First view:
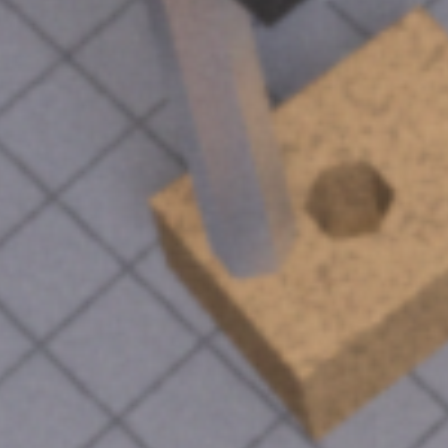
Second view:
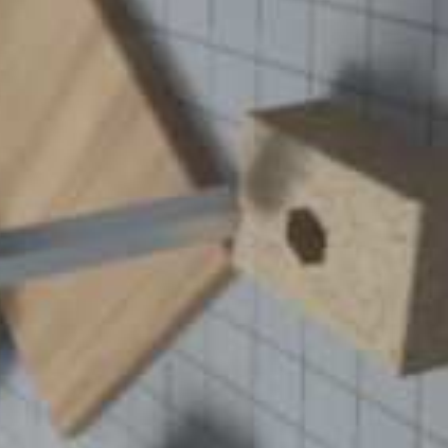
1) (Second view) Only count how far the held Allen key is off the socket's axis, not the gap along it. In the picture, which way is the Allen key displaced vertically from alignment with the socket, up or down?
Up

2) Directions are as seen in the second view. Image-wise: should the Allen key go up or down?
Down

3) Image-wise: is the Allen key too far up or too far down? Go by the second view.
Too far up

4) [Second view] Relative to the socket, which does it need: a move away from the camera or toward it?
toward
